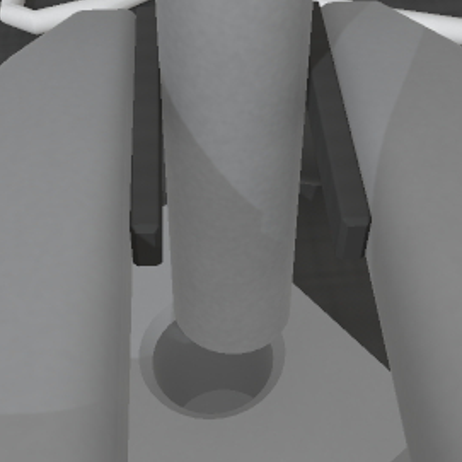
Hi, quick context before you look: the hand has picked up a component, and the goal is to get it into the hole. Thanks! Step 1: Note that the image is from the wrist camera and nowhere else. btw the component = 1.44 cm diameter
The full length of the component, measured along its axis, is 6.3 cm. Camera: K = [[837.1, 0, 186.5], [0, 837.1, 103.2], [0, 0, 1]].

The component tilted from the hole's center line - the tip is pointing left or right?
Left
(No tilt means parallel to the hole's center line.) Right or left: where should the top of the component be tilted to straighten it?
left
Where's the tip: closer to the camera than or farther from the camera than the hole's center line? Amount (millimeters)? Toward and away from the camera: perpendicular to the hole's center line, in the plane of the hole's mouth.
1.8 mm closer
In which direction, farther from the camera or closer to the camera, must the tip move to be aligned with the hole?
Farther
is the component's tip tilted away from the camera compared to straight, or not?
no
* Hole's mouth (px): (211, 350)
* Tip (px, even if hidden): (231, 311)
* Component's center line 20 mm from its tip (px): (232, 194)
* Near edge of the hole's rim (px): (217, 406)
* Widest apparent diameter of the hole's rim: 122 px
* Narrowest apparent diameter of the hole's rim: 106 px
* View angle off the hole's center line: 33 degrees
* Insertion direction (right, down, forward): [0.09, 0.76, 0.64]
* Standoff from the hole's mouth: 10.7 mm
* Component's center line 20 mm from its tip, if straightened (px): (221, 201)
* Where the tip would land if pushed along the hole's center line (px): (236, 359)
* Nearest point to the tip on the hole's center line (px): (205, 302)
